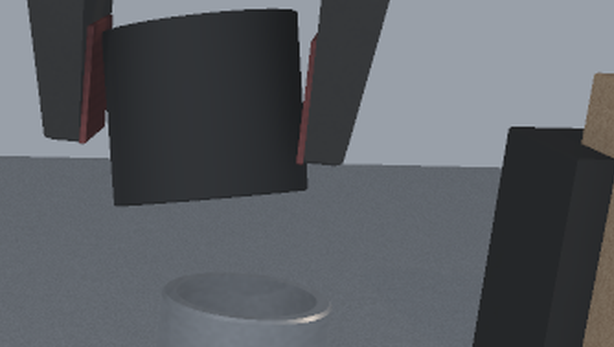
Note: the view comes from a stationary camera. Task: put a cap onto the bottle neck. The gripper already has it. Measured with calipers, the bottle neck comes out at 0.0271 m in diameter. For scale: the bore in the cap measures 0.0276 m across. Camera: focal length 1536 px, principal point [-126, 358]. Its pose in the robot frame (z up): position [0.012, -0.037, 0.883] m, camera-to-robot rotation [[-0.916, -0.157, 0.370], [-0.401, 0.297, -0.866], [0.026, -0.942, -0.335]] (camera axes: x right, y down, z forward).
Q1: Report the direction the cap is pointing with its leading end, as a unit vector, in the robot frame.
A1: [-0.20, 0.17, -0.96]

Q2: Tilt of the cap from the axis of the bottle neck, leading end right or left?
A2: right

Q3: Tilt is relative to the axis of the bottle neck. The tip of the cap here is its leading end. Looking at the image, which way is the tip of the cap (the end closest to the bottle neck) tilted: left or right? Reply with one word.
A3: right
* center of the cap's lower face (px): [209, 198]

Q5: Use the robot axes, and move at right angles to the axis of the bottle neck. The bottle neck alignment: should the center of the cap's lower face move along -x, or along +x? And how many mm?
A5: -x, 7 mm

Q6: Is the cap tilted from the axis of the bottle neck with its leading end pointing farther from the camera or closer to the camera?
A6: closer
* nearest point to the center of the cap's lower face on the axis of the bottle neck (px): [256, 201]
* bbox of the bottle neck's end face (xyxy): [165, 272, 329, 320]
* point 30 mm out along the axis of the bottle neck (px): [266, 110]
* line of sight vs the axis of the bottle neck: 74°

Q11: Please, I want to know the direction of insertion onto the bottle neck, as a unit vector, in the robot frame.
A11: [0.00, 0.00, -1.00]
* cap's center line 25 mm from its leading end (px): [198, 39]
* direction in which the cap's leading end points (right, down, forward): [0.09, 0.99, 0.10]
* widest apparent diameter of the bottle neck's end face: 165 px
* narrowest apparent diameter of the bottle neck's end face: 45 px
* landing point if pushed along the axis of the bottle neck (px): [200, 292]
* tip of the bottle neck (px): [246, 295]

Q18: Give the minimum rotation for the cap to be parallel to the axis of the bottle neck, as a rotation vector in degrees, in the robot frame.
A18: [-10, -12, 0]
